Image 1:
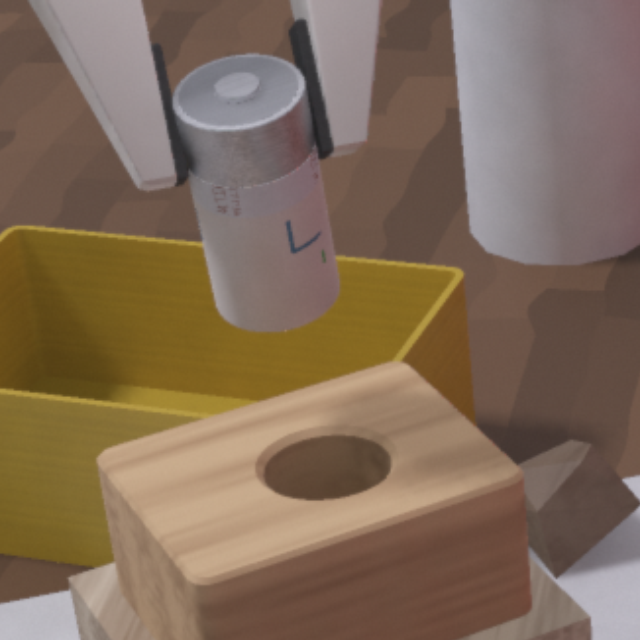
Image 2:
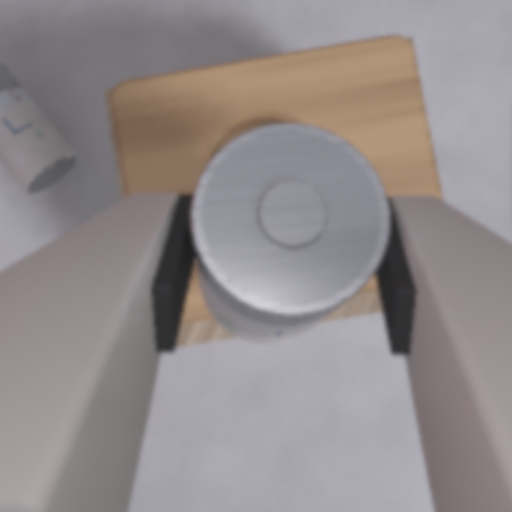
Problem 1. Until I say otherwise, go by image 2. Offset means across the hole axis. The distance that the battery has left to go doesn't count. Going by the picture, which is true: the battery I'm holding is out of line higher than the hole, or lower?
lower

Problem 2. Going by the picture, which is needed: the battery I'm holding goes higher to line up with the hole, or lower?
higher

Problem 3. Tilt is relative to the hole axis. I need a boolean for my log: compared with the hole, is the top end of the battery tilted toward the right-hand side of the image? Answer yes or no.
yes

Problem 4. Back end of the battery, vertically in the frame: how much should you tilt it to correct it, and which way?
10°, down

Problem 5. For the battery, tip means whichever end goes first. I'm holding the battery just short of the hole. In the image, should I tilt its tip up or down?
Up

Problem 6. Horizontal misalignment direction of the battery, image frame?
right

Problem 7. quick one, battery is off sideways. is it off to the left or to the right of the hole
to the right

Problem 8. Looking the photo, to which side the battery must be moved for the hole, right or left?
Left
